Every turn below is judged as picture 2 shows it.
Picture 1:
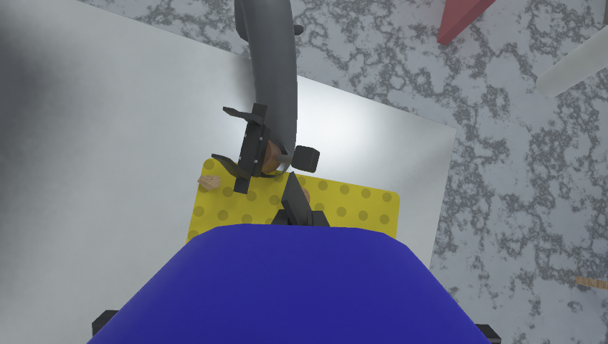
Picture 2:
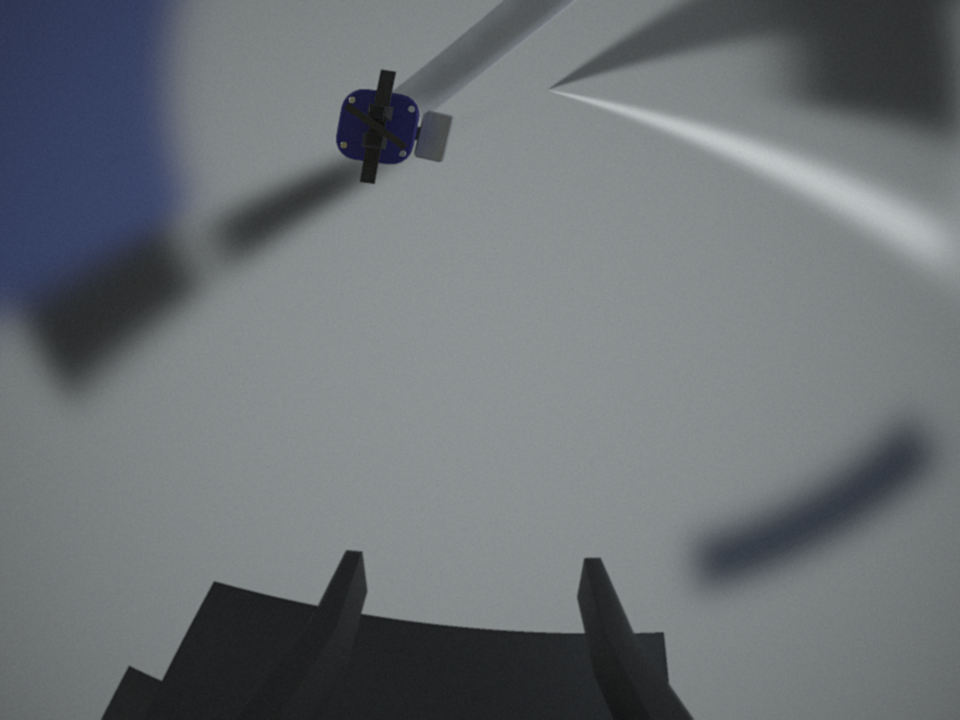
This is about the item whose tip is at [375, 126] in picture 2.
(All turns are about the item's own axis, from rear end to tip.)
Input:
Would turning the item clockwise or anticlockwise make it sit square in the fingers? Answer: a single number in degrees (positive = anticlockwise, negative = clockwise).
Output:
27

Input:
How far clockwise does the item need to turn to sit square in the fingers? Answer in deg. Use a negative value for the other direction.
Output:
-27
